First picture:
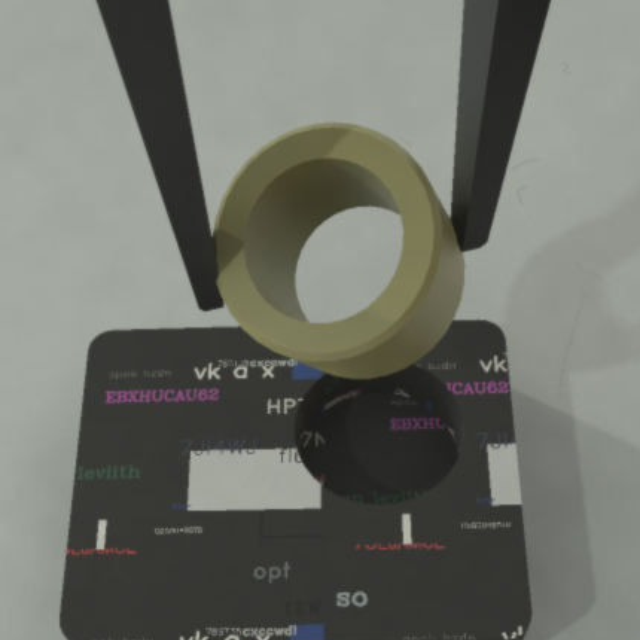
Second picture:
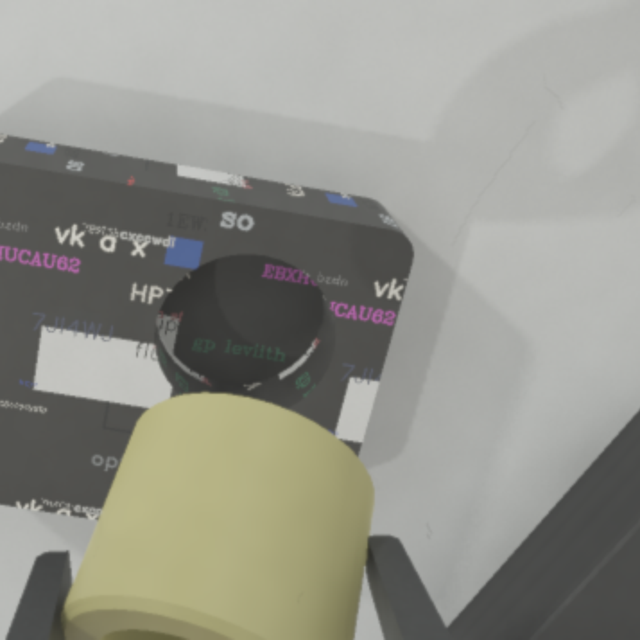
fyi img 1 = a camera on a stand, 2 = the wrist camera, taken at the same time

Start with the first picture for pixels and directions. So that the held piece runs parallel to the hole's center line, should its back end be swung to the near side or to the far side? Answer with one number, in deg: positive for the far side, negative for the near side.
+28

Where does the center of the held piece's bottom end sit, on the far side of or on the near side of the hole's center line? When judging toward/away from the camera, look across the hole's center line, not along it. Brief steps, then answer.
The first picture: leading end at [362, 276], hole at [378, 428]
The second picture: leading end at [249, 472], hole at [244, 339]
Let g be the gap along the axis, d the offset away from the first picture's camera, and s the offset to the right in the first picture
s ≈ -3.2 mm
In the first picture it looks 23.8 mm out along the axis: 0.51 g + 0.86 d + 0.01 s = 23.8
In the second picture it looks 17.0 mm out along the axis: 0.45 g - 0.83 d + 0.34 s = 17.0
Solving: g = 43.6 mm, d = 1.9 mm
So: Far side

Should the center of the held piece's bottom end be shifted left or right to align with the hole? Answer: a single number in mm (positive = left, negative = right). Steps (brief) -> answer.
Leading end at [362, 276], hole at [378, 428]
Gap along the axis ≈ 43.9 mm
Pushed straight in, it lands at [362, 419]
Its miss has a component of 16.4 px left
Scale that way ≈ 5.19 px/mm
Offset = 16.4 / 5.19 = 3.2 mm
So: -3.2
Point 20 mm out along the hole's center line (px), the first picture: [380, 371]
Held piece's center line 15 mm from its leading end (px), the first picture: [341, 257]
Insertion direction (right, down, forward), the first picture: [0.06, 0.44, 0.90]
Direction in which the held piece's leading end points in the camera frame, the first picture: [0.27, -0.02, 0.96]
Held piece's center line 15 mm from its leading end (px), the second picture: [220, 581]
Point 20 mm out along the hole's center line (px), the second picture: [254, 396]
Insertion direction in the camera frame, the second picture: [0.01, -0.30, 0.95]
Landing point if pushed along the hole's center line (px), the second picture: [230, 326]

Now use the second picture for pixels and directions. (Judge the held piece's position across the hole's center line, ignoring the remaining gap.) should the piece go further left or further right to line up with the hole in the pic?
further right
